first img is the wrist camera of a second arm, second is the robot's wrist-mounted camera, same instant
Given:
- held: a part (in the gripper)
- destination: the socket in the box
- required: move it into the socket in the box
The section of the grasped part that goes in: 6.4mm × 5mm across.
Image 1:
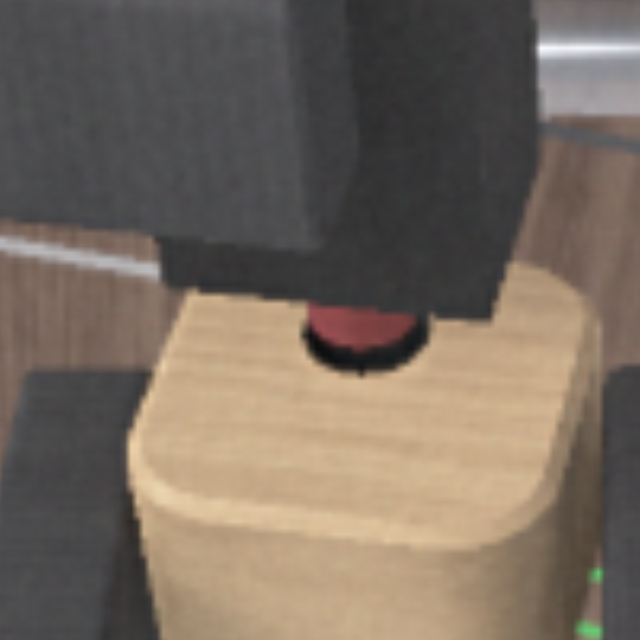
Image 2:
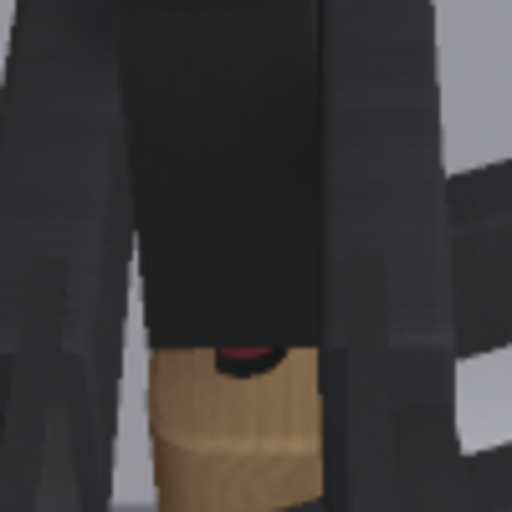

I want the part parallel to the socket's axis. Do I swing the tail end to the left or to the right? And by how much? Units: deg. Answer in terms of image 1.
0 degrees
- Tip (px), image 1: (364, 310)
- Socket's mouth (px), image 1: (366, 330)
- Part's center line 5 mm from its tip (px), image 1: (357, 242)
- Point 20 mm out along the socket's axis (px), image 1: (338, 48)
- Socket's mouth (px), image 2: (244, 347)
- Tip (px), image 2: (243, 332)
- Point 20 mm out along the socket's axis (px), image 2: (231, 151)
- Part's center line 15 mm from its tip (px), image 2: (234, 187)
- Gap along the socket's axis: 2 mm
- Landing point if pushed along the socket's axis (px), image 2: (244, 347)
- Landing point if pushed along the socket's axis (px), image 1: (366, 330)
